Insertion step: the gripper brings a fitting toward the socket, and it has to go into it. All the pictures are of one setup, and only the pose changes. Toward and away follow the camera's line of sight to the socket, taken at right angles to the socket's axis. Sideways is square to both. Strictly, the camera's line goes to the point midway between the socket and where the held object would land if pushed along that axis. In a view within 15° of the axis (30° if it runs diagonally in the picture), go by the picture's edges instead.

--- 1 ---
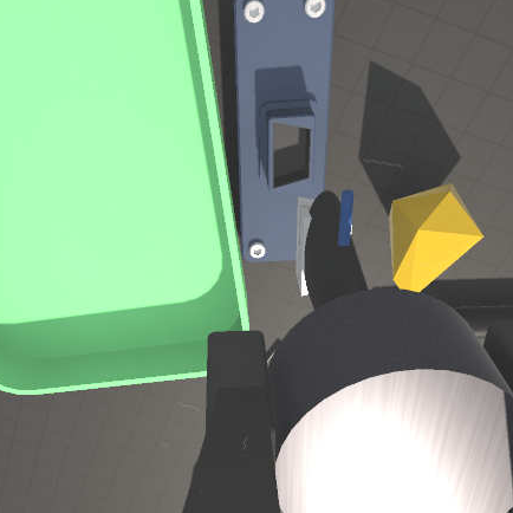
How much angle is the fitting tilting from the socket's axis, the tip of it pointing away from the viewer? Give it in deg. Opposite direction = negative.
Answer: 0
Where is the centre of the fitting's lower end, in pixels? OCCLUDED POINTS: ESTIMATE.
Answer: (317, 233)
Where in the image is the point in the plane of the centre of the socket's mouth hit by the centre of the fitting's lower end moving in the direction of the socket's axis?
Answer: (291, 155)
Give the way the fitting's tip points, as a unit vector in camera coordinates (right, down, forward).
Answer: [0.05, -0.54, 0.84]

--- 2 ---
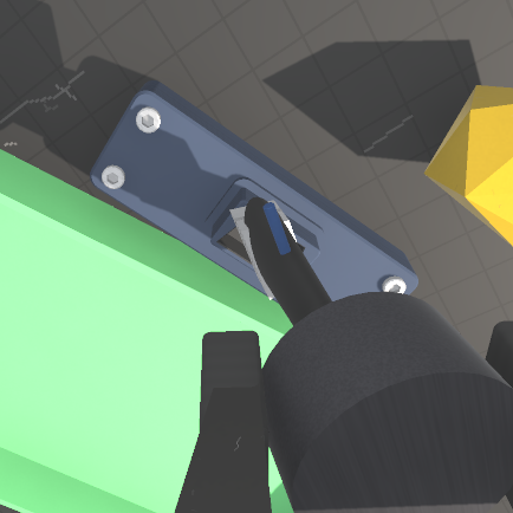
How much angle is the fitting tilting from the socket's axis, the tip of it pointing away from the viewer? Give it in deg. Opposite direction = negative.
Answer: -4
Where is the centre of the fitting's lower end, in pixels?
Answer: (262, 233)
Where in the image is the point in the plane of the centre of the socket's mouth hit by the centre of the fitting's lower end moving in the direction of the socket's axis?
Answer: (261, 220)
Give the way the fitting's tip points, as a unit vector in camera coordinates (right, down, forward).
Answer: [-0.16, -0.53, 0.83]

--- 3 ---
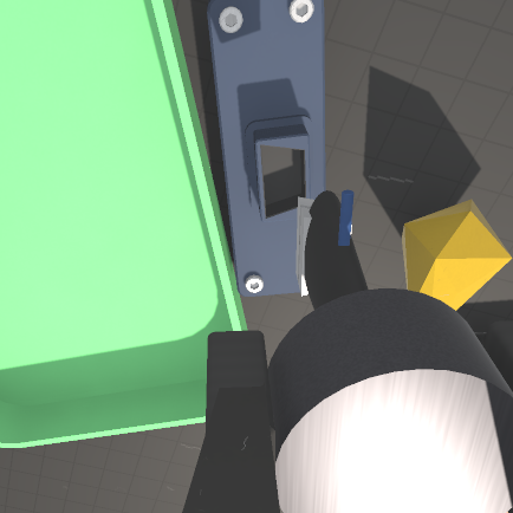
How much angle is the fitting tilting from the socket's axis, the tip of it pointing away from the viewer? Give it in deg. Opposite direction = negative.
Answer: 0
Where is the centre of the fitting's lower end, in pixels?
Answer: (317, 233)
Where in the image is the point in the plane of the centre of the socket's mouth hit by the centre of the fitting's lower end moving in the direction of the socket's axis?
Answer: (301, 186)
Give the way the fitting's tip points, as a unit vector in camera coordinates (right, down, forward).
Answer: [0.05, -0.54, 0.84]

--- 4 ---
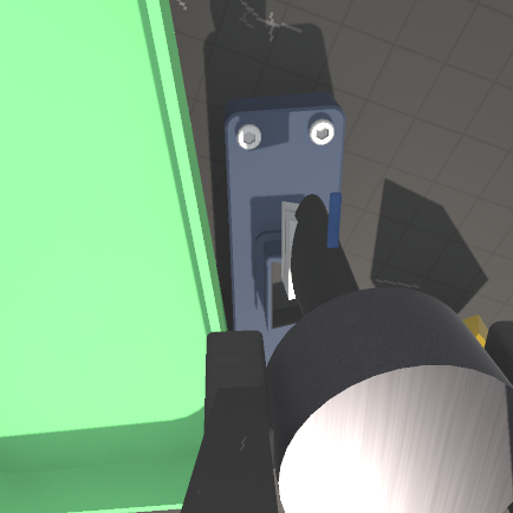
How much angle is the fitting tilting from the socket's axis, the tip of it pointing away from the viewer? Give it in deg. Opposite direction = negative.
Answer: 0
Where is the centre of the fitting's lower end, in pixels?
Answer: (302, 237)
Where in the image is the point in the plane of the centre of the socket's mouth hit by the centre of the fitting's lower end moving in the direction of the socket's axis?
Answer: (297, 220)
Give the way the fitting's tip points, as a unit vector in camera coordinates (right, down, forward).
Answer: [-0.01, -0.52, 0.85]
